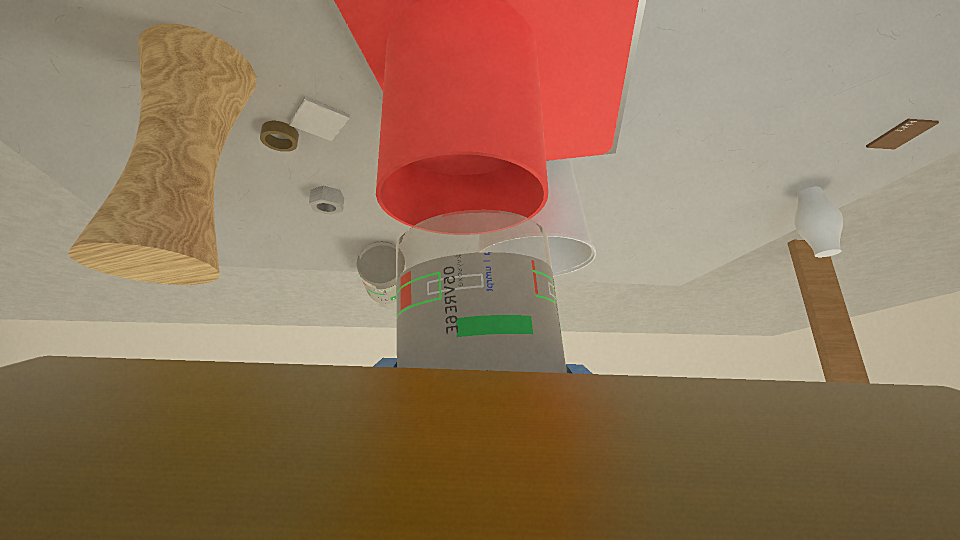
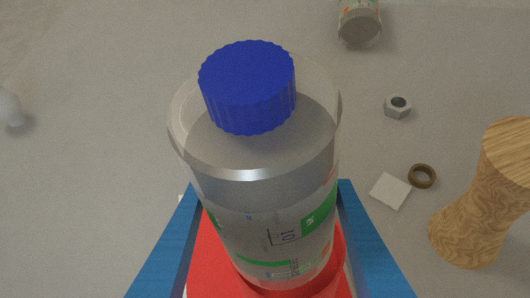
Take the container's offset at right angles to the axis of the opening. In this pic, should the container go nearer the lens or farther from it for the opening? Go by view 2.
Farther
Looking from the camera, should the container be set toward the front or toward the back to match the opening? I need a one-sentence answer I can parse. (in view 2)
It should be set toward the back.
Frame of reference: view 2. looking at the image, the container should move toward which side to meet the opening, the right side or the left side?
the right side
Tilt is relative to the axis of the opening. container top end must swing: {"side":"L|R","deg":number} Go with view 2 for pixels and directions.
{"side":"R","deg":3}
